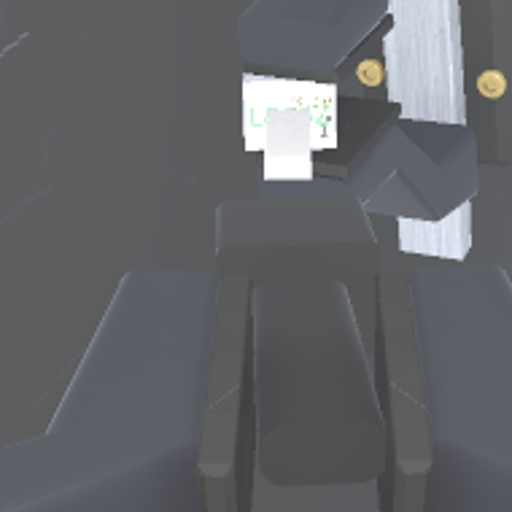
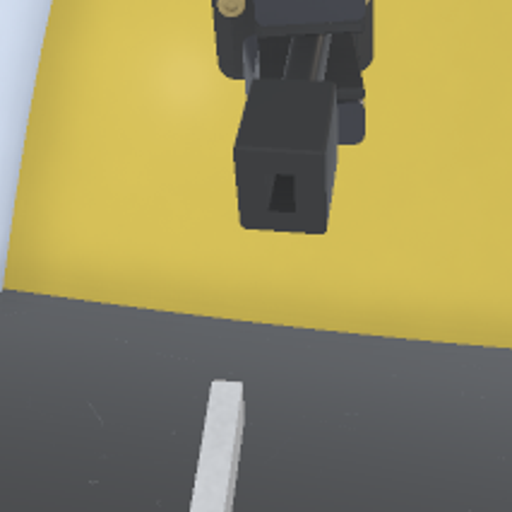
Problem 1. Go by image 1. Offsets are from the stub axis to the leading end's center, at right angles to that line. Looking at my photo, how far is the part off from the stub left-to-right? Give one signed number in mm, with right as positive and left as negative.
+0.7 mm
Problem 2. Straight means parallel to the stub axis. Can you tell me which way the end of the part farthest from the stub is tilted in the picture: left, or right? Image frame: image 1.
Right
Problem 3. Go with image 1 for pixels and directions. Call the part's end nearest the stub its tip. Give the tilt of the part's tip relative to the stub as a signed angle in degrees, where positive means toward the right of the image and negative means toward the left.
-4°
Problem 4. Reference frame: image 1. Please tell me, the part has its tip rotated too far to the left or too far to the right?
Too far to the left.
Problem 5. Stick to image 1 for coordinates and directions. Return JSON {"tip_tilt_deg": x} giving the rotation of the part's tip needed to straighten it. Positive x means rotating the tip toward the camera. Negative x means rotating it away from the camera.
{"tip_tilt_deg": 5}
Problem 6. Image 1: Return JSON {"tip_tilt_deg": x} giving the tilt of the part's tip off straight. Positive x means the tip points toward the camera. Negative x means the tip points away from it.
{"tip_tilt_deg": -5}
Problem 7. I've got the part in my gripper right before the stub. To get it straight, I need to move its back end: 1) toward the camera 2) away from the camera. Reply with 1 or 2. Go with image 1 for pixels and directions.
2
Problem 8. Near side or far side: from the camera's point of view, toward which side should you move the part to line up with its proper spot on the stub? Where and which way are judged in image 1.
Far side
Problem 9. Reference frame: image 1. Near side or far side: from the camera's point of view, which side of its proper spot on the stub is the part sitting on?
Near side
